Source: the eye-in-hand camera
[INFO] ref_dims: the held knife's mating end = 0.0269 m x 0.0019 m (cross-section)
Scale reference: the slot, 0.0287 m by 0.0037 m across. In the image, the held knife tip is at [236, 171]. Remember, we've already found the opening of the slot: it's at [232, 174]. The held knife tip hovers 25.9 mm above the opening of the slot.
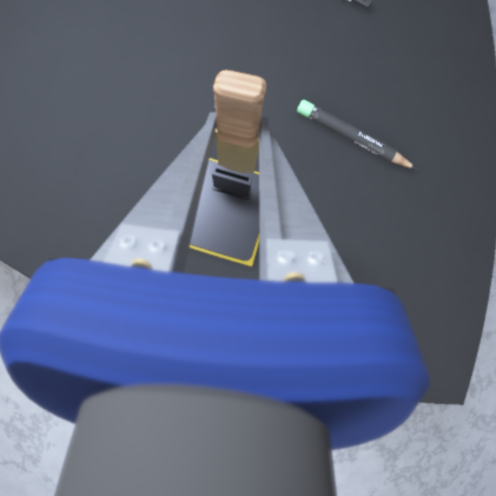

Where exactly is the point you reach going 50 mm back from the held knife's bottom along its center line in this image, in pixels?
[237, 145]
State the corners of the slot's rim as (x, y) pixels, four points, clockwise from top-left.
[216, 167], [249, 177], [248, 181], [214, 171]
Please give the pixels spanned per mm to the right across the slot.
1.2
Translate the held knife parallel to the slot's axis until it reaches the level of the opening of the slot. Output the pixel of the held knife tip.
[235, 181]
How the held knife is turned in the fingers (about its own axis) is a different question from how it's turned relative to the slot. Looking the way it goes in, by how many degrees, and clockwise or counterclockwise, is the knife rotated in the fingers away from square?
It's rotated 9° clockwise away from square.
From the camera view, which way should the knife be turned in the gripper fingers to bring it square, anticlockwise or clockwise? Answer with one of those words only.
anticlockwise
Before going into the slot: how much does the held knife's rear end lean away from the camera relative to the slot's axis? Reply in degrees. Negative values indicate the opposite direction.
0
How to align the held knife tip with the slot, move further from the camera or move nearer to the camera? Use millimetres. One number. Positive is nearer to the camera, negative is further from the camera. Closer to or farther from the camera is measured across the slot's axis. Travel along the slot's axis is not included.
-5
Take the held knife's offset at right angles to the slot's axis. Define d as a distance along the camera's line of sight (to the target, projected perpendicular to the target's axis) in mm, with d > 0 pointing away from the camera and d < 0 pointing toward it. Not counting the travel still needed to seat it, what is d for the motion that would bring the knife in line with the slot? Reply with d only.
5
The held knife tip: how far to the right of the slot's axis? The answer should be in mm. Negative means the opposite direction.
3
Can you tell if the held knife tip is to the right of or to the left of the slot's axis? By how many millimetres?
right, 3 mm
